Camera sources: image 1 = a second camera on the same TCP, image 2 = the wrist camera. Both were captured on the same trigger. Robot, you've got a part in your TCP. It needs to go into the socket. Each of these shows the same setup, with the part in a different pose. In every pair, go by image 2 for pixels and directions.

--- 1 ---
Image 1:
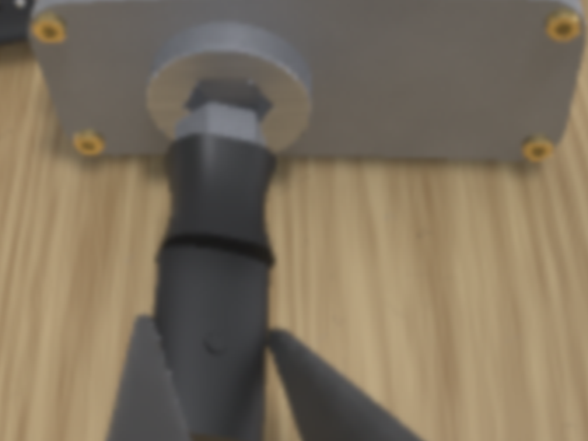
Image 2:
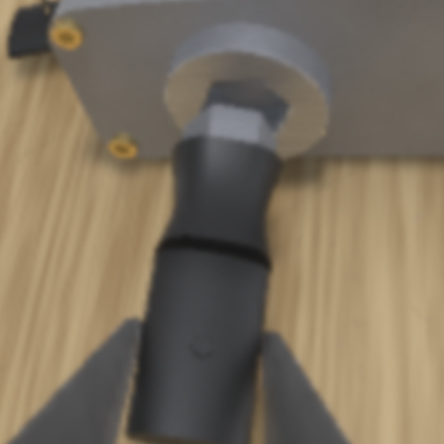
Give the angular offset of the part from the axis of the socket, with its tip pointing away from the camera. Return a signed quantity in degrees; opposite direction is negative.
-4
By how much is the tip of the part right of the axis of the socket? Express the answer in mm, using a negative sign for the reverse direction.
-1.6
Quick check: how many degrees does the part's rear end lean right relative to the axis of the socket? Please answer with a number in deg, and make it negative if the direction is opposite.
4
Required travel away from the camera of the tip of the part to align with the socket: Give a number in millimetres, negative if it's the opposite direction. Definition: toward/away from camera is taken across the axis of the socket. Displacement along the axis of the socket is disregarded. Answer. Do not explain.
3.5
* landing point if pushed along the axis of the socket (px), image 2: (240, 95)

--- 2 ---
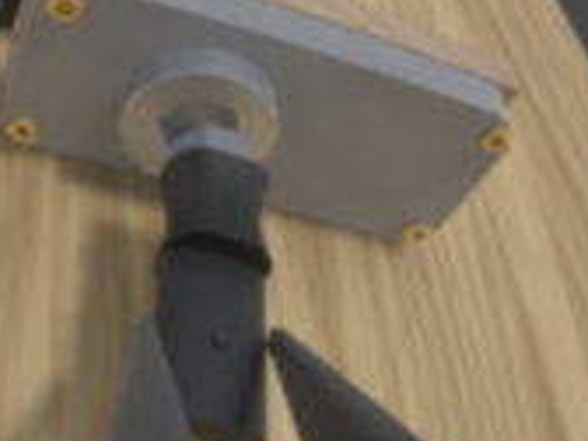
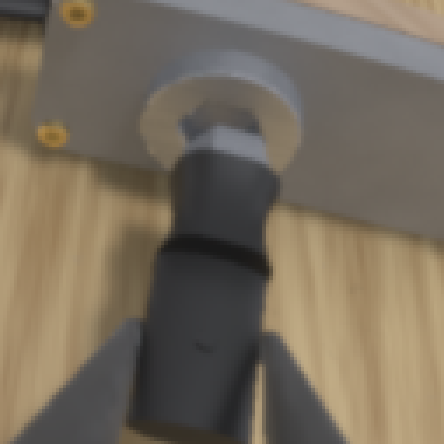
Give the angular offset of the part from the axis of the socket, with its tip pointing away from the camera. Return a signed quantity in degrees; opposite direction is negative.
0
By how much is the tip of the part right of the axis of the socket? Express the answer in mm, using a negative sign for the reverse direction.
1.8
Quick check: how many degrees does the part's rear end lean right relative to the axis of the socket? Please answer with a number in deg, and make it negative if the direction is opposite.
-2
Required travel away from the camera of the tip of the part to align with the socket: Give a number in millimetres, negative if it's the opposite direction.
4.1
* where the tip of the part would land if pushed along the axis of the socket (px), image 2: (231, 120)

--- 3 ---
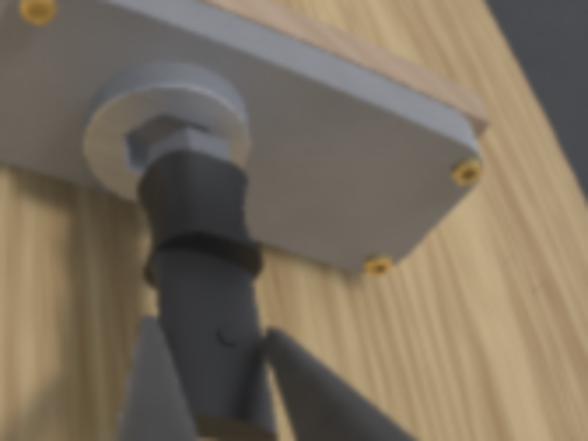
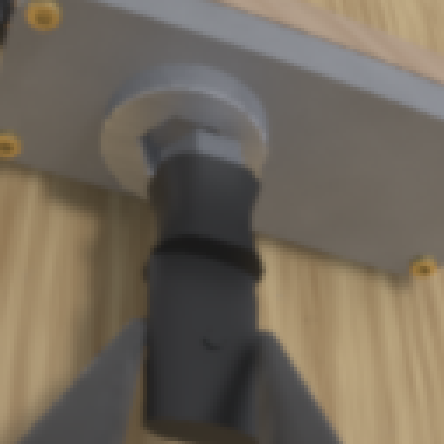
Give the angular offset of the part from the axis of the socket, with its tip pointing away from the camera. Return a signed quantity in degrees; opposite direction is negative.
1
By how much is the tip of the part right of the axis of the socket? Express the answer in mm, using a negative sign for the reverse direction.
4.0
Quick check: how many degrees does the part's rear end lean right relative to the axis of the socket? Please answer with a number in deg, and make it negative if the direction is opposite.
3
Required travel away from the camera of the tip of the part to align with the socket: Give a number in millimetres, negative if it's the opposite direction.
-0.1
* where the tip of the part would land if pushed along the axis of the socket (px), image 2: (203, 154)

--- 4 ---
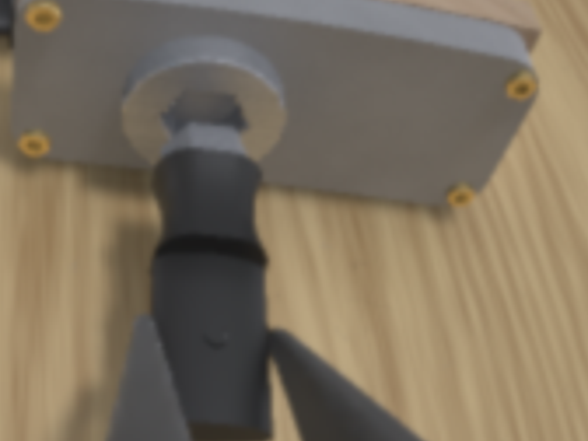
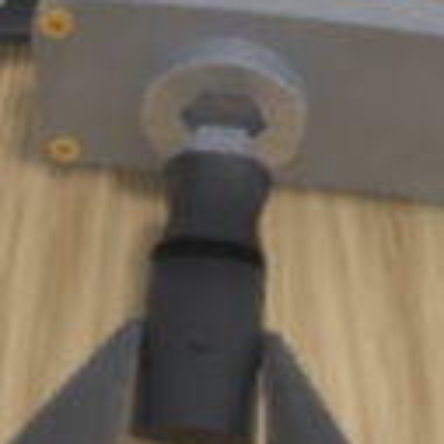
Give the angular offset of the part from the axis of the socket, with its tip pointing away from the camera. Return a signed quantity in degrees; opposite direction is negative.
0
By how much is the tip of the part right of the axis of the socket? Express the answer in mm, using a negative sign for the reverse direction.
0.0
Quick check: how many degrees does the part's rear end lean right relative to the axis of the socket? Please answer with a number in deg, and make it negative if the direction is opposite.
0
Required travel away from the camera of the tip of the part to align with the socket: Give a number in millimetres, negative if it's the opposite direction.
0.0
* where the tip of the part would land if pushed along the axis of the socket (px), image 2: (222, 124)

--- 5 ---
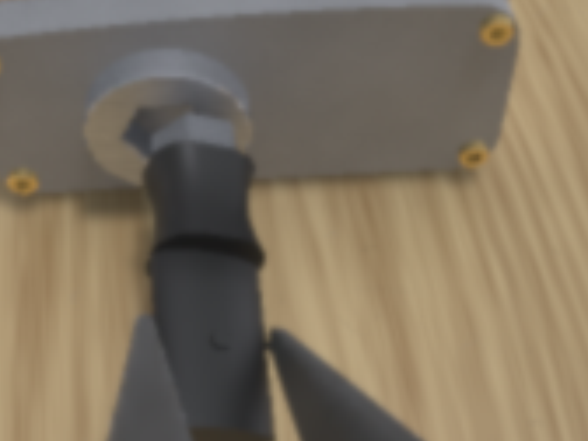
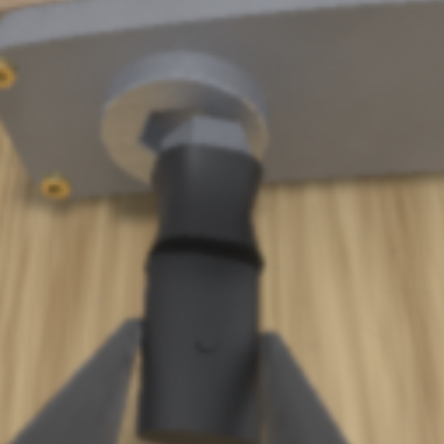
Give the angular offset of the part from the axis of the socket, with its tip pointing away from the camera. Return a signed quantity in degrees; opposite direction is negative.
-1
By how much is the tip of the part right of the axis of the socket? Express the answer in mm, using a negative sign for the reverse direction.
4.8
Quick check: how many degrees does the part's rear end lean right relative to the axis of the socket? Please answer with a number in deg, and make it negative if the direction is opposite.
3
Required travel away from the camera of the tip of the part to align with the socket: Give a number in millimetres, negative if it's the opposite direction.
2.6
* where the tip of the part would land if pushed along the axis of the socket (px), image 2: (209, 131)

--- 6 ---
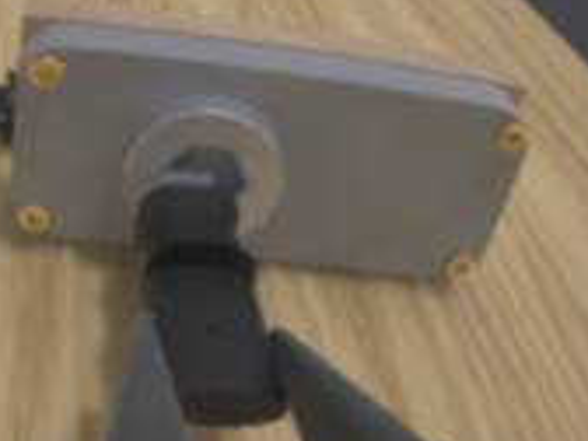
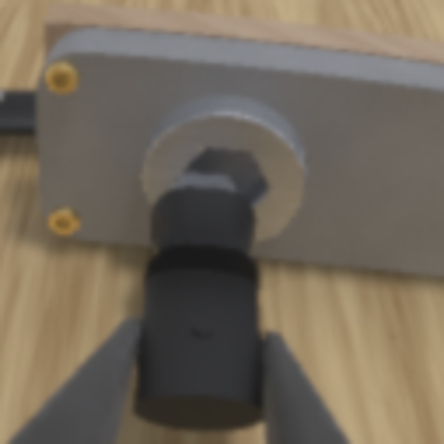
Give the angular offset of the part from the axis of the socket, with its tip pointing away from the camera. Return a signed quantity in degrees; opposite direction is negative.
5
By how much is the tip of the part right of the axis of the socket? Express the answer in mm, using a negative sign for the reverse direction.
-3.5
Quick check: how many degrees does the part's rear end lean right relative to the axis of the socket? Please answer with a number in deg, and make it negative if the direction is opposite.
3
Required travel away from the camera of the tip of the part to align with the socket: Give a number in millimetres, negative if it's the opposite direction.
-4.9
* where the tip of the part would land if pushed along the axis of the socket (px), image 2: (203, 203)
